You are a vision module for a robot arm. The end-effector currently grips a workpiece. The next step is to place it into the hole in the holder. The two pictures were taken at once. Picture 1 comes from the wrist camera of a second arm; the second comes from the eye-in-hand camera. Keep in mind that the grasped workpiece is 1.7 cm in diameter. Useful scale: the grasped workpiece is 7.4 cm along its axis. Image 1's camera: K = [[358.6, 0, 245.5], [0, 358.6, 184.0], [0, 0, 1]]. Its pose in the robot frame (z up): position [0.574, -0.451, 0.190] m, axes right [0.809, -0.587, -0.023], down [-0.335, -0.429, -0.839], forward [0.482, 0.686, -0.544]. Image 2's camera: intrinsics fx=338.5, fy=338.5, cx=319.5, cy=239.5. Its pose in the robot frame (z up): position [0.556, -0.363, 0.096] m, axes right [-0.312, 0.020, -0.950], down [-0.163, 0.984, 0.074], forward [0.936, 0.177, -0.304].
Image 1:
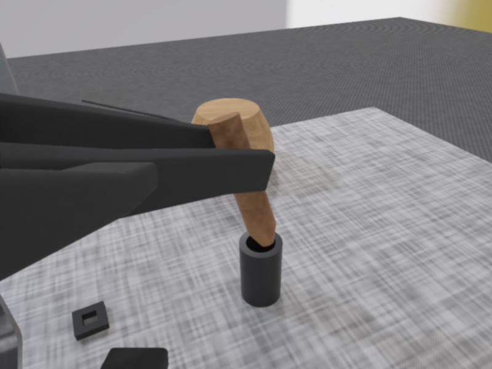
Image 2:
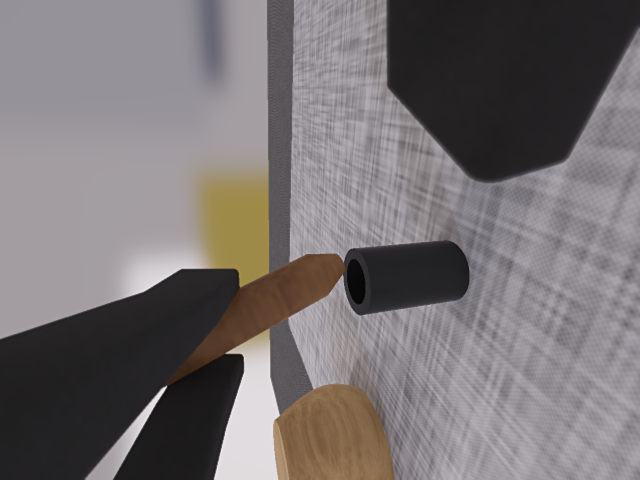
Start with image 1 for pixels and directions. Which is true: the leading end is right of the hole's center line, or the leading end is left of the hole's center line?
Right

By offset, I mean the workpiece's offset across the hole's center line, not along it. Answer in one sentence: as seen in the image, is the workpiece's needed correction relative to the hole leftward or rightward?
Its needed correction is leftward.

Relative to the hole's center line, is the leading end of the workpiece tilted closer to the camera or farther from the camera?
Closer

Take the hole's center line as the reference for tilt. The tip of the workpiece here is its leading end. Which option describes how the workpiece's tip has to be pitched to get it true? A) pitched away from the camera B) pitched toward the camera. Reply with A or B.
A

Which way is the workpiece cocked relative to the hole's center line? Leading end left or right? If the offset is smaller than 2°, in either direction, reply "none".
Right

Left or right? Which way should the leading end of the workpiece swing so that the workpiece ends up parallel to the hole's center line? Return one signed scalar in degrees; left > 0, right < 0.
18

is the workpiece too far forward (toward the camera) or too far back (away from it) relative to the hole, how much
too far forward, 8.5 mm

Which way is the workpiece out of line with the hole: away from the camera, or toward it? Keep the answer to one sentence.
It is out of line toward the camera.

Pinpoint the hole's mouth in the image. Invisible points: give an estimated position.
(260,242)

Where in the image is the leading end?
(267,242)

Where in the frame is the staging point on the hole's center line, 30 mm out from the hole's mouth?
(260,201)

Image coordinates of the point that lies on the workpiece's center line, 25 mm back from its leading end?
(253,204)

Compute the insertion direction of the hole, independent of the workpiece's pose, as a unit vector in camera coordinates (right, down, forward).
[0.02, 0.84, 0.54]

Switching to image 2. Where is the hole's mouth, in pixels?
(355,281)

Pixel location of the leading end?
(339,262)

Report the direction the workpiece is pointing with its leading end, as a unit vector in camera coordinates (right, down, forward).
[0.84, -0.42, 0.34]

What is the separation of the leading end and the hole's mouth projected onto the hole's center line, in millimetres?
7.6

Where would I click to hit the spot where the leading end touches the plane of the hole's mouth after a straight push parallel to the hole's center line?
(358,260)

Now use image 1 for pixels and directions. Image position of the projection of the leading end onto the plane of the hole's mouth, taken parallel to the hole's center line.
(267,252)
